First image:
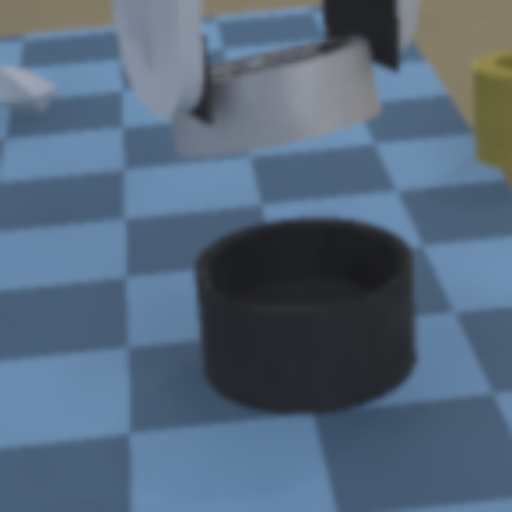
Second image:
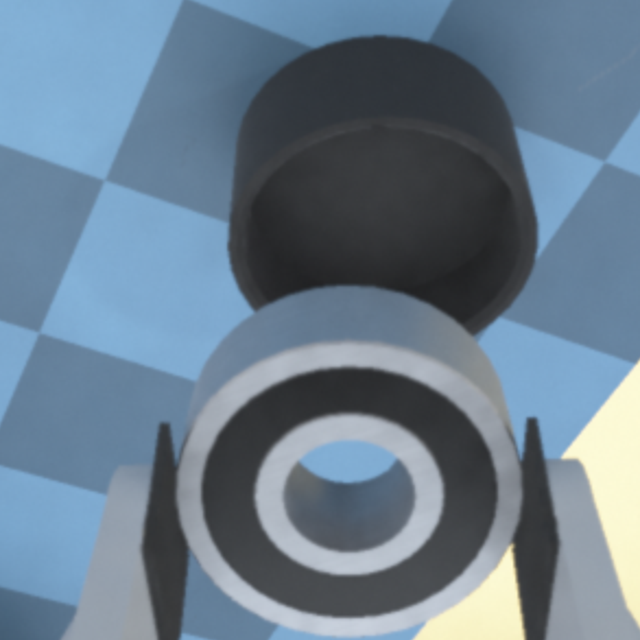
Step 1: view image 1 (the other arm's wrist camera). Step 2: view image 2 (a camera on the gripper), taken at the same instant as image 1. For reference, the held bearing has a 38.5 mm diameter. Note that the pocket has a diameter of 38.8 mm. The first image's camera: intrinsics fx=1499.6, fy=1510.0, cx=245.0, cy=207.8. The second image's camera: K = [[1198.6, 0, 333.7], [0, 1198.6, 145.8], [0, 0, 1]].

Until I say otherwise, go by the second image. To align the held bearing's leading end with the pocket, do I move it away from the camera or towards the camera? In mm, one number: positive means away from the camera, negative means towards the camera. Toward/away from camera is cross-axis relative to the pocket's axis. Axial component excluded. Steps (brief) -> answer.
The second image: leading end at (348, 430), pocket at (383, 248)
The first image: leading end at (279, 130), pocket at (302, 260)
Let g be the gap along the axis, d the offset away from the second image's camera, and s the offset to the right in the second image
s ≈ -5.8 mm
In the second image it looks 21.5 mm out along the axis: 0.63 g + 0.78 d + 0.02 s = 21.5
In the first image it looks 24.2 mm out along the axis: 0.91 g - 0.35 d + 0.23 s = 24.2
Solving: g = 29.5 mm, d = 3.9 mm
So: -3.9

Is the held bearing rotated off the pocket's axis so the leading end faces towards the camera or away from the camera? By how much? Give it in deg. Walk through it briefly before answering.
If it were straight, the held bearing would be seen about 47° from end-on
It's seen about 33° from end-on
Its back end leans 47 - 33 = 14° towards the camera, so its leading end points away from the camera
So: 14° away

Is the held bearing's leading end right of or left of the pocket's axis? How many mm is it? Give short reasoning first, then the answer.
Leading end at (348, 430), pocket at (383, 248)
Gap along the axis ≈ 29.7 mm
Pushed straight in, it lands at (342, 272)
Its miss has a component of 41.8 px left
Scale that way ≈ 7.15 px/mm
Offset = 41.8 / 7.15 = 5.8 mm
So: 5.8 mm left

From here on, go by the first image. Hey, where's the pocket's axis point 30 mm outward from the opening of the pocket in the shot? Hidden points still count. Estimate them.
(293, 116)

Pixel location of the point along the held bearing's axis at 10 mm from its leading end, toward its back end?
(267, 77)

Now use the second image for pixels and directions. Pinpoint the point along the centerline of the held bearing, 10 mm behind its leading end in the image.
(349, 479)

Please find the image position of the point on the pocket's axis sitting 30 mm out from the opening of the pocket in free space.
(395, 407)

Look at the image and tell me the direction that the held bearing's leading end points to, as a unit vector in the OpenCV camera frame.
[0.00, -0.33, 0.94]

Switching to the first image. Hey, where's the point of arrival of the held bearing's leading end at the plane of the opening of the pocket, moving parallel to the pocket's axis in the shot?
(289, 276)

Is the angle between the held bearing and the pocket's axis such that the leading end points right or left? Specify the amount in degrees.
8° right

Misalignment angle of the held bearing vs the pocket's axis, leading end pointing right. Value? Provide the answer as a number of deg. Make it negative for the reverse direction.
8
